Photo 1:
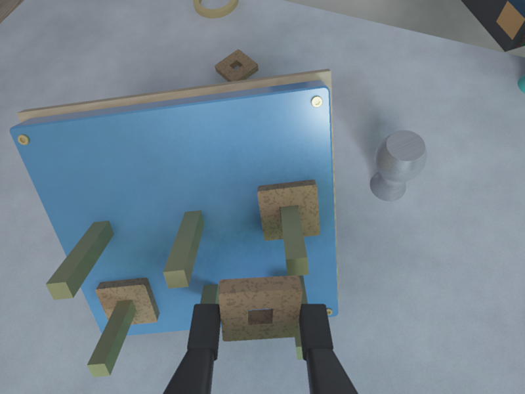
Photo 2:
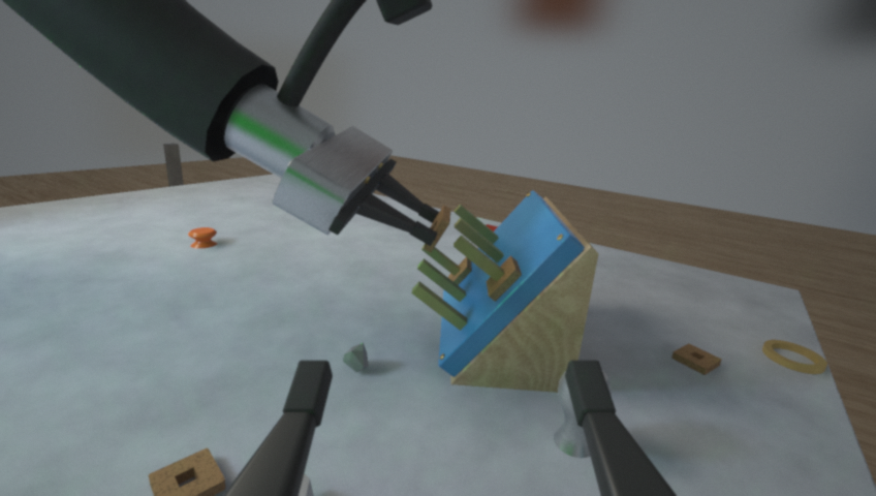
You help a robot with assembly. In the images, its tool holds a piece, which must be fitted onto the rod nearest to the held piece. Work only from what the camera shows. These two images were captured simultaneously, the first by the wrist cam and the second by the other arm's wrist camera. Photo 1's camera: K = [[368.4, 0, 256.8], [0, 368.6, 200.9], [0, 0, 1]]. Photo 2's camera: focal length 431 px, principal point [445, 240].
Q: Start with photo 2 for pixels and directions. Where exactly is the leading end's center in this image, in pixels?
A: [441, 230]
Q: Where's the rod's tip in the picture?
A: [457, 240]
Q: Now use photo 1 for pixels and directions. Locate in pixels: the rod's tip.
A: [297, 267]
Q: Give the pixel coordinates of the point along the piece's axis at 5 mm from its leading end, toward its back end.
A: [260, 314]
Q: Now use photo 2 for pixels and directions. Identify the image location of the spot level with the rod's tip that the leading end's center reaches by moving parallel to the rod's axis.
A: [452, 239]
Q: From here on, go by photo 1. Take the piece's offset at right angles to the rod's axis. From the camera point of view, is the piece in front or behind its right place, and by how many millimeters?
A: Behind, 5.8 mm
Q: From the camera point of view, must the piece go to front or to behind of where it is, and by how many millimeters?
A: To front, 5.8 mm
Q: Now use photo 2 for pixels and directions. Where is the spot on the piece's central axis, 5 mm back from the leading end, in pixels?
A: [434, 227]
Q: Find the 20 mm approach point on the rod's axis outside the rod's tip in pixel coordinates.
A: [433, 221]
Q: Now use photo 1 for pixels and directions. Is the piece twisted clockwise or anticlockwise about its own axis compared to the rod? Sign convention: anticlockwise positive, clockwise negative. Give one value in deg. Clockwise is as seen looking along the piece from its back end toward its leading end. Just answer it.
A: -7
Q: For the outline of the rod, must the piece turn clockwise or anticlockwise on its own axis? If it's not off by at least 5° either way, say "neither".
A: Anticlockwise
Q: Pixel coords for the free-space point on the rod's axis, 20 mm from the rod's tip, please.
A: [303, 308]
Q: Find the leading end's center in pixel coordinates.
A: [259, 302]
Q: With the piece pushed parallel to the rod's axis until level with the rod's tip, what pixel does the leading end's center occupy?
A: [259, 282]
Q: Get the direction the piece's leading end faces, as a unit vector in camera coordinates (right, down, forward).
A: [-0.08, -0.60, 0.79]
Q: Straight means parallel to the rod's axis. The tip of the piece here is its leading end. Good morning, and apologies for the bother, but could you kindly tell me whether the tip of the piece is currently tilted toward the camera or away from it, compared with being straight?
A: Toward
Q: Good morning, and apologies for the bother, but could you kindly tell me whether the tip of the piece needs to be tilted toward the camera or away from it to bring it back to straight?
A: Away
